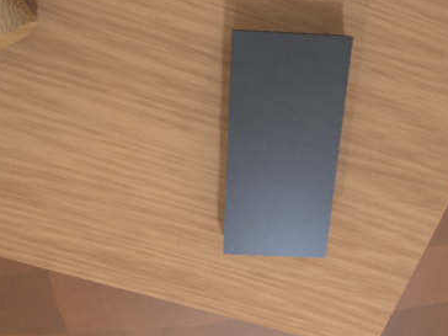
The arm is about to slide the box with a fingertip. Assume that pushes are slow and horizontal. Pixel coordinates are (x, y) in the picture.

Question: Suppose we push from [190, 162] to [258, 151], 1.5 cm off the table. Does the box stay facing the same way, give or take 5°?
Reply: Yes
